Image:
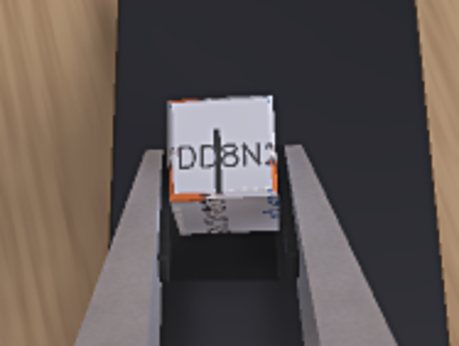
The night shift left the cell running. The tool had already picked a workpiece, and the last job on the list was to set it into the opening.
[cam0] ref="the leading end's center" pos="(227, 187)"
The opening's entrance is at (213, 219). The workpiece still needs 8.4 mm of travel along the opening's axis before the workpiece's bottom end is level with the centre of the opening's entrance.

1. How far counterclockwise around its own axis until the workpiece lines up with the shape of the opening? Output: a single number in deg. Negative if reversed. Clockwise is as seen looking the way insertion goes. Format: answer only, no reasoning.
-1
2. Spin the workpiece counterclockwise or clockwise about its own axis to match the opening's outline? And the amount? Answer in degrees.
1° clockwise
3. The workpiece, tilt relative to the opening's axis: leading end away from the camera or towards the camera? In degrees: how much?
1° away
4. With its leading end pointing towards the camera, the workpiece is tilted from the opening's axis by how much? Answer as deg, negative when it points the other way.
-1
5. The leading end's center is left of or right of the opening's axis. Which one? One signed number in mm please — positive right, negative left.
3
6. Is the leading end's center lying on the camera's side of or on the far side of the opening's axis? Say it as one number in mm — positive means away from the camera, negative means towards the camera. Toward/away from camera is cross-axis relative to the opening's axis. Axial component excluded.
3
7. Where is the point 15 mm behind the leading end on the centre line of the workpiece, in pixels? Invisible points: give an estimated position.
(223, 158)
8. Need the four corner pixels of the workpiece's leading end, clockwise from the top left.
(183, 148), (268, 144), (273, 227), (185, 230)
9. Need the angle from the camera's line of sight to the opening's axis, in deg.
18
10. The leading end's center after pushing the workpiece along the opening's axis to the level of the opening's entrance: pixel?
(227, 202)
